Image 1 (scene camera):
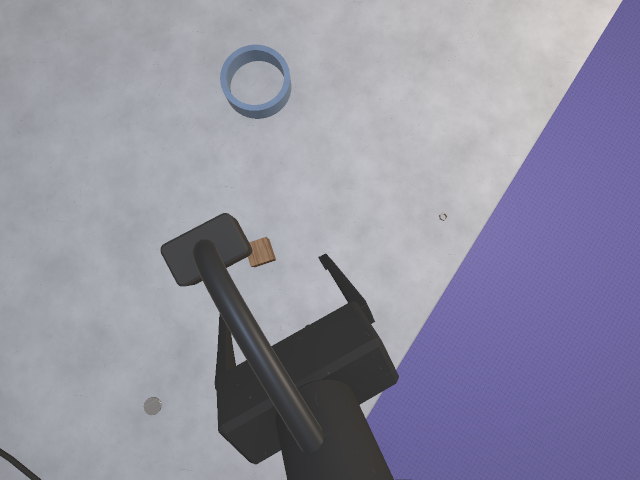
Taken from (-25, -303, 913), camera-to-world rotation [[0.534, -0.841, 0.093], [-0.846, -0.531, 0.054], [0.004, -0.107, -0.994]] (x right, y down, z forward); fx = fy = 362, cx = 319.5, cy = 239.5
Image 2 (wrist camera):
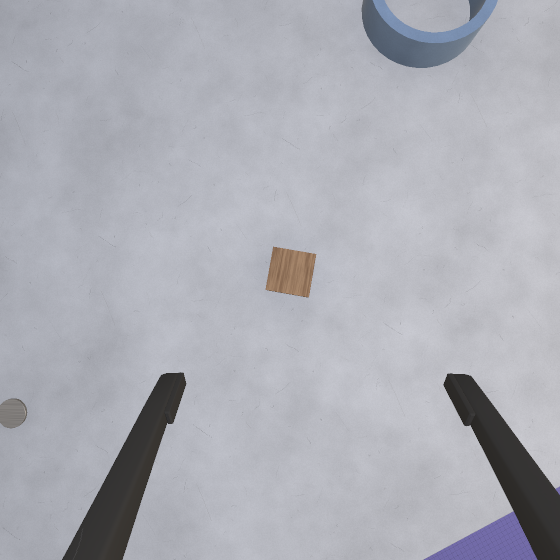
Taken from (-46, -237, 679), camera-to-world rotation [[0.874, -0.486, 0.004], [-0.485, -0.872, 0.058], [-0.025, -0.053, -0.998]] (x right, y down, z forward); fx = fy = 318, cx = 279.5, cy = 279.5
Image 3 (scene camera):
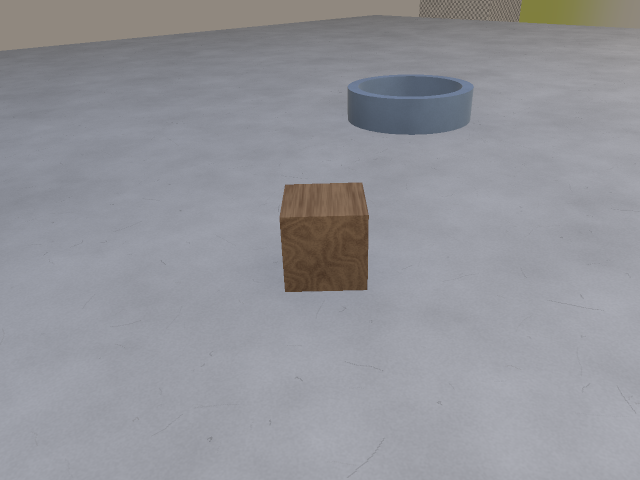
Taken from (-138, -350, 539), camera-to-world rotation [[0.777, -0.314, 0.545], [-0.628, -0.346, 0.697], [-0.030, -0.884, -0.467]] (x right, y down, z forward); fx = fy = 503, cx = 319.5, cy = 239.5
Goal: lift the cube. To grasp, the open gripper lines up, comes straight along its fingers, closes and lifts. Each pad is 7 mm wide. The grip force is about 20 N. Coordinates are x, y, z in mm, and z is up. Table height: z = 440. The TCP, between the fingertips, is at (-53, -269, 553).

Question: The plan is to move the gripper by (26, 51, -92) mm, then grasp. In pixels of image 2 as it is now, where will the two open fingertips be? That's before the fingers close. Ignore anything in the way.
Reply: (226, 259) and (373, 258)

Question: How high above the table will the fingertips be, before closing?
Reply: 20 mm

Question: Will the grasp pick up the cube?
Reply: Yes.
